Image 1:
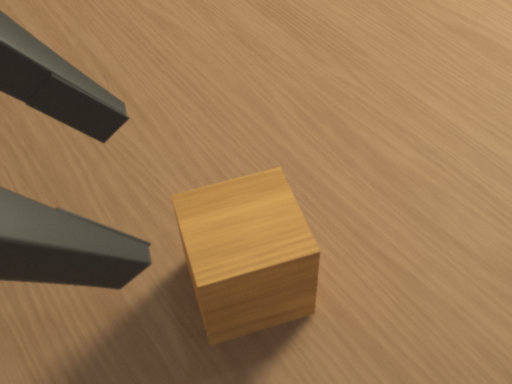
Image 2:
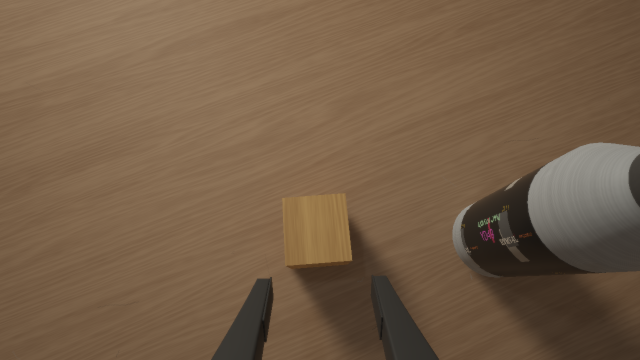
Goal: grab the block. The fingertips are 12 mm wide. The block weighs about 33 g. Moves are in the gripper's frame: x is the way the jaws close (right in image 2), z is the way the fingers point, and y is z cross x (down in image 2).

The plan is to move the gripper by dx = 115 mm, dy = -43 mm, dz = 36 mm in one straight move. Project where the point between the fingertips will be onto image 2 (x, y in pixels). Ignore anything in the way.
(547, 165)

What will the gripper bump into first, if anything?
The bottle

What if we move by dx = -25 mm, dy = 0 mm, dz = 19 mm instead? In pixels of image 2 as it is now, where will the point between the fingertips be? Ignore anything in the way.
(272, 262)

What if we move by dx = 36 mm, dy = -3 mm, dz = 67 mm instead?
(377, 209)

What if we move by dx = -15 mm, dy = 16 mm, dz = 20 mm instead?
(293, 285)

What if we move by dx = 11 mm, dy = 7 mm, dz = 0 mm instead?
(344, 298)
